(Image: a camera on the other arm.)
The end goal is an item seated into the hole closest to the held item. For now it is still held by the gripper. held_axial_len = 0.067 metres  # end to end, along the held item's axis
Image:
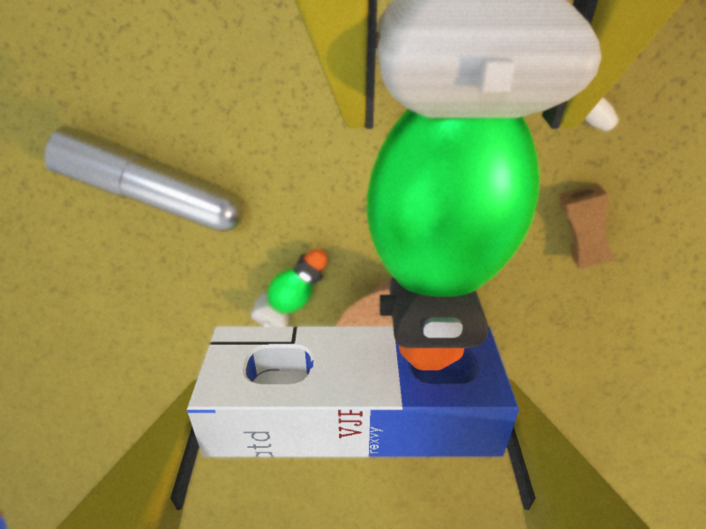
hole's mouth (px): (443, 363)
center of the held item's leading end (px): (428, 361)
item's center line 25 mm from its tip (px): (441, 263)
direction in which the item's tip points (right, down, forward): [0.00, 0.81, 0.58]
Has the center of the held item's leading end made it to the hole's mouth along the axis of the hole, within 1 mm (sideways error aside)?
yes
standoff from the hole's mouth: 0.6 mm
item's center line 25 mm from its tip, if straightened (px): (441, 262)
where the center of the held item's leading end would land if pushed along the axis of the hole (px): (427, 363)
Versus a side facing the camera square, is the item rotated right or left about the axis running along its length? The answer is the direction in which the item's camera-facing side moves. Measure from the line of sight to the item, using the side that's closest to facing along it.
right
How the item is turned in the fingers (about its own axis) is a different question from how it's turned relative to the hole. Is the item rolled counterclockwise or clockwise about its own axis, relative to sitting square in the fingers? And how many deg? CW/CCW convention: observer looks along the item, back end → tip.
0 deg
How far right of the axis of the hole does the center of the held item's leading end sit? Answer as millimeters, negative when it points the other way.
-3.1
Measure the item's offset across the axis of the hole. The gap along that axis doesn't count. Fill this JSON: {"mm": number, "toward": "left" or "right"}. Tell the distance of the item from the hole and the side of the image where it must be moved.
{"mm": 3.1, "toward": "right"}
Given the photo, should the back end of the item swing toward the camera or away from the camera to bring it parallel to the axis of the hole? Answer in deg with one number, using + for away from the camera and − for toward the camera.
0
